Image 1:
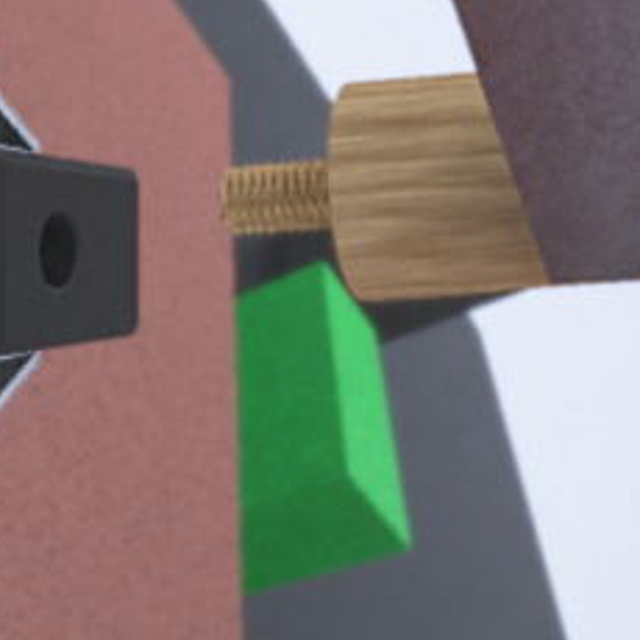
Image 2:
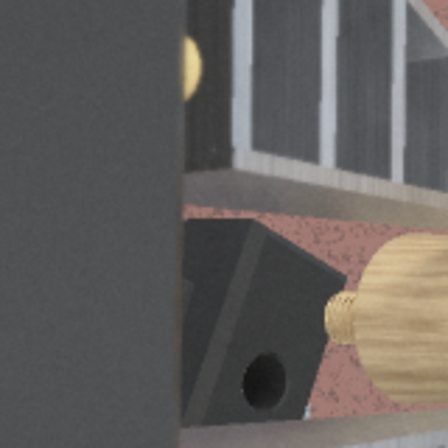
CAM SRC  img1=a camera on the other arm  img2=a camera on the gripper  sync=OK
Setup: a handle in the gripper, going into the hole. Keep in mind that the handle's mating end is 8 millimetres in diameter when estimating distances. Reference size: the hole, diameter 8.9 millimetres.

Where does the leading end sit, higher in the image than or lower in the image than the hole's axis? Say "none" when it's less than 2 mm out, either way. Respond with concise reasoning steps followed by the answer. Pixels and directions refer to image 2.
Leading end at [342, 318], hole at [267, 383]
Gap along the axis ≈ 17.4 mm
Pushed straight in, it lands at [259, 314]
Its miss has a component of 68.1 px toward the top of the picture
Scale that way ≈ 6.4 px/mm
Offset = 68.1 / 6.4 = 10.6 mm
Final answer: Higher
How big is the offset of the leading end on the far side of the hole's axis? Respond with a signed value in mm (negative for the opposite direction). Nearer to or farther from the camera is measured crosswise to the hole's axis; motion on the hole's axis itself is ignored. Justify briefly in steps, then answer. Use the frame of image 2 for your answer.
Image 2: leading end at [342, 318], hole at [267, 383]
Image 1: leading end at [231, 201], hole at [60, 251]
Let g be the gap along the axis, d the offset away from image 2's camera, and s the offset downward in image 2
s ≈ -10.6 mm
In image 2 it looks 9.4 mm out along the axis: 0.68 g + 0.73 d + 0.03 s = 9.4
In image 1 it looks -5.8 mm across the axis (down is positive): 0.96 d + 0.29 s = -5.8
Solving: g = 17.3 mm, d = -2.8 mm
Final answer: -2.8
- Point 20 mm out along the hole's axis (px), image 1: [223, 251]
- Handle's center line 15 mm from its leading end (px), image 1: [363, 191]
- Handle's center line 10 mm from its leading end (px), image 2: [393, 319]
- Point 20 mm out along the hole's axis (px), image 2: [362, 392]
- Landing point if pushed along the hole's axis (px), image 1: [98, 205]
